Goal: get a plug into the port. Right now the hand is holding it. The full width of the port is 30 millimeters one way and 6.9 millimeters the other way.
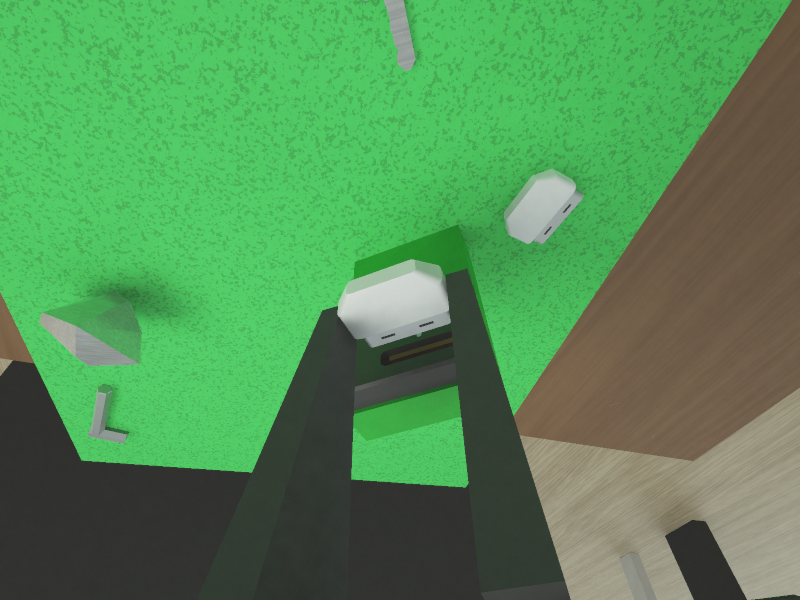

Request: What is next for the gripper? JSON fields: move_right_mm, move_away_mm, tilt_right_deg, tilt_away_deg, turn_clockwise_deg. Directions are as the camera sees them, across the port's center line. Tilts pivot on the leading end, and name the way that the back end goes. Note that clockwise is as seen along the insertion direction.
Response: {"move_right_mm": 0.0, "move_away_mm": 0.0, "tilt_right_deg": 0, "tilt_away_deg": 0, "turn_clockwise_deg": 0}
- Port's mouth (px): (420, 347)
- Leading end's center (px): (410, 329)
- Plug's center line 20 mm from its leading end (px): (385, 286)
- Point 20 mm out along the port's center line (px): (398, 308)
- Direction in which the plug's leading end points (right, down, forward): [0.38, 0.67, 0.63]
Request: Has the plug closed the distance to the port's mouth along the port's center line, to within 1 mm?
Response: No
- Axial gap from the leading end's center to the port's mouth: 9.8 mm
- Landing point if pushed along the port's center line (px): (420, 347)
